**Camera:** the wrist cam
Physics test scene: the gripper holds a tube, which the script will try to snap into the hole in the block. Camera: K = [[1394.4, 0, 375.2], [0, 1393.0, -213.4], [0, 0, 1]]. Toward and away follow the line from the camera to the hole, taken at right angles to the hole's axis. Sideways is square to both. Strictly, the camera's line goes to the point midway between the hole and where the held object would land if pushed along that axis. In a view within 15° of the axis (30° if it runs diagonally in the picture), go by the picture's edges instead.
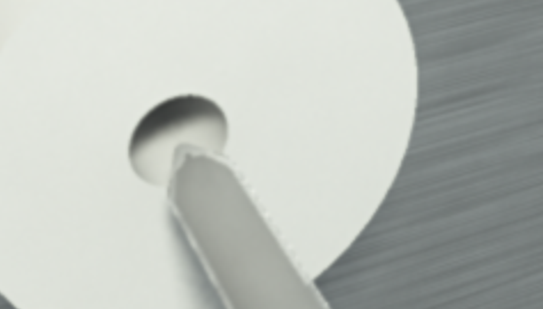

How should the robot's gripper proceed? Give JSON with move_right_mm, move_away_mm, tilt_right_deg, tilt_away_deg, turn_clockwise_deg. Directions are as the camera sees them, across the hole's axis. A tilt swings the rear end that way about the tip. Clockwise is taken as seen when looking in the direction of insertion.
{"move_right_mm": 0.2, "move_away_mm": -1.2, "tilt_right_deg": 0, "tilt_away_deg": 0, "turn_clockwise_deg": 0}
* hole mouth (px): (179, 141)
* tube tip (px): (182, 150)
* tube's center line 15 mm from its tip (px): (227, 226)
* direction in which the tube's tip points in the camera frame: [-0.43, -0.30, 0.85]
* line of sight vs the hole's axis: 37 degrees
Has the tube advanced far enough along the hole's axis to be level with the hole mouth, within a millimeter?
yes
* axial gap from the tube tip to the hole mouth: 0.2 mm
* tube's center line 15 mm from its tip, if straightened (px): (227, 226)
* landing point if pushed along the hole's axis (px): (182, 149)
